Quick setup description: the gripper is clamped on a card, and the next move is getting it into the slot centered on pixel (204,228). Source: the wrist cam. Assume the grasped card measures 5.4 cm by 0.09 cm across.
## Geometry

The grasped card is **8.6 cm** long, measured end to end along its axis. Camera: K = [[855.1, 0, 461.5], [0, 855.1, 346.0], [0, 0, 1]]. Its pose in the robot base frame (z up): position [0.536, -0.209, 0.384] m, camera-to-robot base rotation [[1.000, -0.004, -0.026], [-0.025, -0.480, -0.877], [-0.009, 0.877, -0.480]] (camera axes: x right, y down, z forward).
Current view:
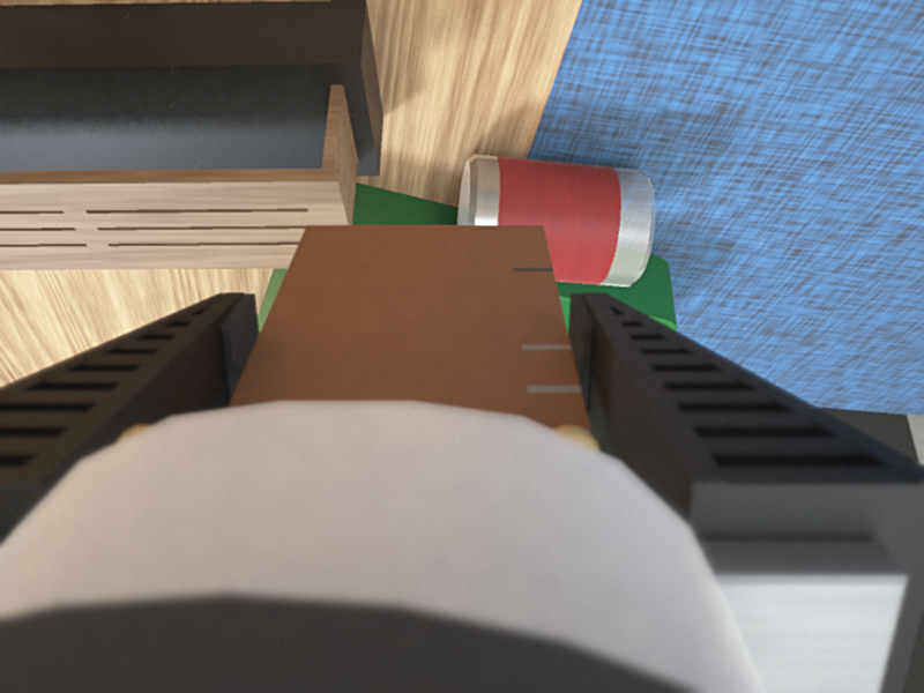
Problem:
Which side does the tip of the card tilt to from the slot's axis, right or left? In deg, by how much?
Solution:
Right, 6°

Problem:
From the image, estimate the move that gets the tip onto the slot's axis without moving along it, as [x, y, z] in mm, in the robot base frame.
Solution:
[-56.5, -14.1, 0.0]

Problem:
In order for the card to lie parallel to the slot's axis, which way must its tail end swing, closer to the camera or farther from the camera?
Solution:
Farther

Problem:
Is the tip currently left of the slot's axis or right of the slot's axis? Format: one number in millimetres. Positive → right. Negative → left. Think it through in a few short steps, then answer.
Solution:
Tip at (425, 226), slot at (204, 228)
Gap along the axis ≈ 10.6 mm
Pushed straight in, it lands at (426, 190)
Its miss has a component of 215.5 px right
Scale that way ≈ 4.2 px/mm
Offset = 215.5 / 4.2 = 51.3 mm
Final answer: 51.3

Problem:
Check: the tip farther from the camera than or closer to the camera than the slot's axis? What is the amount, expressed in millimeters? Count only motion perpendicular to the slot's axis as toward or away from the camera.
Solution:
Closer, 27.5 mm

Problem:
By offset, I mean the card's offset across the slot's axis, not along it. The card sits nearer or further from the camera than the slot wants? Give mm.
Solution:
Nearer, 27.5 mm.

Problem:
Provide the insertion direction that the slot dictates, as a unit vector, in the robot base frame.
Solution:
[0.00, 0.00, -1.00]

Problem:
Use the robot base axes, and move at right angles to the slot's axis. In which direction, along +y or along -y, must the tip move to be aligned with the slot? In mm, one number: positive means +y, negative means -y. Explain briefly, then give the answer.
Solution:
Move right ≈ -51.3 mm, along [0.97, -0.24, 0.00]
Move farther from the camera ≈ 27.5 mm, along [-0.24, -0.97, 0.00]
y: -51.3 × -0.24 + 27.5 × -0.97 = -14.4 mm
Final answer: -14.4

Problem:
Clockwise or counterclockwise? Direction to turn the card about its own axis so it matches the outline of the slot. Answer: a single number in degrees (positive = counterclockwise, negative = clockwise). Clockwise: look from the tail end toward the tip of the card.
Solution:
1

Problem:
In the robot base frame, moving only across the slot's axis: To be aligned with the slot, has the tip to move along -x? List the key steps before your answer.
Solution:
Move right ≈ -51.3 mm, along [0.97, -0.24, 0.00]
Move farther from the camera ≈ 27.5 mm, along [-0.24, -0.97, 0.00]
x: -51.3 × 0.97 + 27.5 × -0.24 = -56.4 mm
Final answer: Yes
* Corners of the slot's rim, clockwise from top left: (100, 227), (308, 225), (309, 228), (102, 230)
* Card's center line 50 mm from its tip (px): (414, 330)
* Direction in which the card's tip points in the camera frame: [0.00, -0.49, 0.87]
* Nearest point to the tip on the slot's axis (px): (198, 263)
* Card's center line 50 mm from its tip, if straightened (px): (417, 428)
